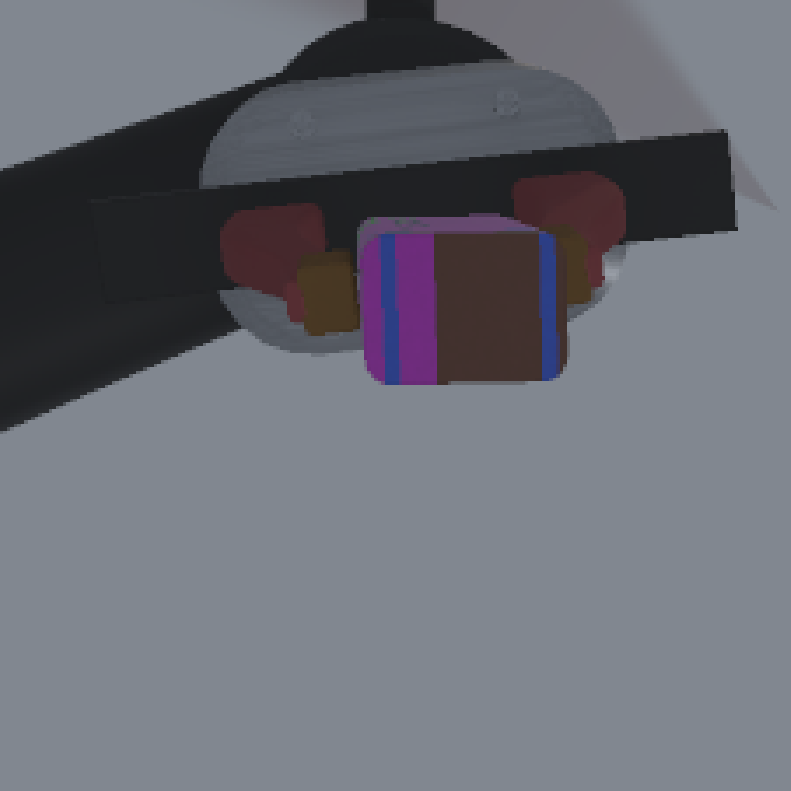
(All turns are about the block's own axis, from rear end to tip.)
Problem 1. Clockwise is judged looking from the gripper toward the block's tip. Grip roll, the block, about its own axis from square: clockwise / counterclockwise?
Counterclockwise
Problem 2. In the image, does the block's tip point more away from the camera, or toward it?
Toward
